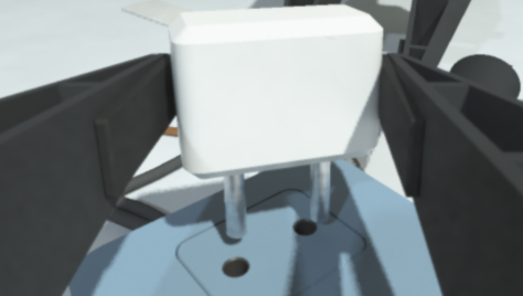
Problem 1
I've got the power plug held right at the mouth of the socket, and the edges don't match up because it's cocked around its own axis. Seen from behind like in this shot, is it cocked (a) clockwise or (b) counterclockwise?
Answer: a
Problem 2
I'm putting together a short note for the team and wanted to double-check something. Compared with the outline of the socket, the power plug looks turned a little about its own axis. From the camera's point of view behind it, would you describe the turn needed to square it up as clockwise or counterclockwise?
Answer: Counterclockwise
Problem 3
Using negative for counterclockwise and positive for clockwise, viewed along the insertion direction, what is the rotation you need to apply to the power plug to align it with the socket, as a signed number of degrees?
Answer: -23.2°
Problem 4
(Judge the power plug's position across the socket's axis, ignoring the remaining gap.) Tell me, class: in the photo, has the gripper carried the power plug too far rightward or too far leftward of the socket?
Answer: It has carried it too far rightward.
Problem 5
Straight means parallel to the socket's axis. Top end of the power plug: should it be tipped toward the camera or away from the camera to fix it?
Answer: toward
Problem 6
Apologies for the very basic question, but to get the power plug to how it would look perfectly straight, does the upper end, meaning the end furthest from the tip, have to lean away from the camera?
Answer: No
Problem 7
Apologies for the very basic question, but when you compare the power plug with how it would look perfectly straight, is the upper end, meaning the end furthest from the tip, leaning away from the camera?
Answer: Yes
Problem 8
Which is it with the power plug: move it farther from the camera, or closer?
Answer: Move it closer to the camera, 2.5 mm.
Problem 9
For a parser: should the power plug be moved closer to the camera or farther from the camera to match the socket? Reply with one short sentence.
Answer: It should be moved closer to the camera.
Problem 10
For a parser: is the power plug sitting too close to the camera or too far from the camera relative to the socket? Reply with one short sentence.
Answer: It is too far from the camera.
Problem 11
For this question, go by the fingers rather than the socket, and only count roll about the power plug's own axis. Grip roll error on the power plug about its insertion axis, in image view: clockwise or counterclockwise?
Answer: counterclockwise
